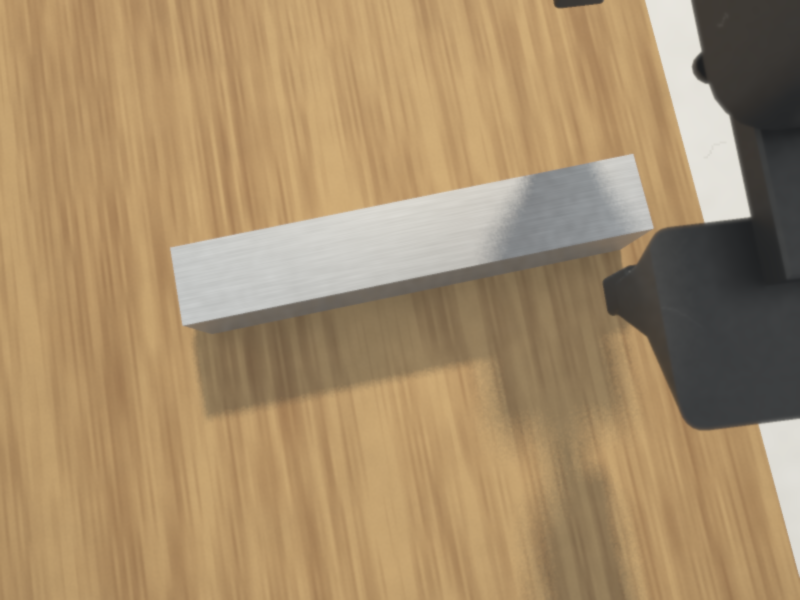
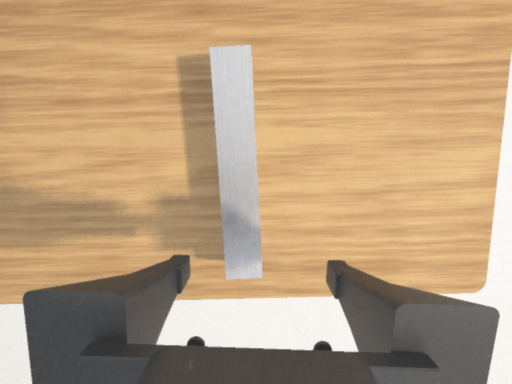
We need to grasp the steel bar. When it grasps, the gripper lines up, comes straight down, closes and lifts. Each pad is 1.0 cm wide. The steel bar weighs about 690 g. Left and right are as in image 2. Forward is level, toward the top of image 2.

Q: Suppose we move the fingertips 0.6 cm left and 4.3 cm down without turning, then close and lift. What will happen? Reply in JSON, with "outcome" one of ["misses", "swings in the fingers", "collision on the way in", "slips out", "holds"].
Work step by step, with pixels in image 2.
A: Open fingertips: (197, 239) and (301, 242)
Their height above the table: 1.0 cm
Way in: clear.
The fingers overlap it by 1.8 cm from their tips.
Width at the pads: 2.4 cm
Once gripped, the pads press on it about 5° from head-on.
Weight: about 690 g
Center of mass: (239, 168), 5.0 cm horizontally from the middle of where it's gripped
That's more twist than the pads can resist.
Answer: {"outcome": "swings in the fingers"}

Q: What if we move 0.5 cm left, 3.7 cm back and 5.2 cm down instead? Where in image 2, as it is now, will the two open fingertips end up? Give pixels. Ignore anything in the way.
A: (203, 282) and (299, 286)

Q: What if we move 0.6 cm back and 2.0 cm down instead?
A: (199, 262) and (317, 266)

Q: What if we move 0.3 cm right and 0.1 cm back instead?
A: (195, 268) and (331, 273)

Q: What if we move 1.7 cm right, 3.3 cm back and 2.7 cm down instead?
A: (228, 296) and (339, 299)

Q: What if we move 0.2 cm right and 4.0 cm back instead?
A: (196, 335) and (326, 340)

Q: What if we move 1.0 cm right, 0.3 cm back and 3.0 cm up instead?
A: (195, 306) and (368, 312)

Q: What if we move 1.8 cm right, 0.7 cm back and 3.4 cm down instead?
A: (231, 254) and (339, 257)
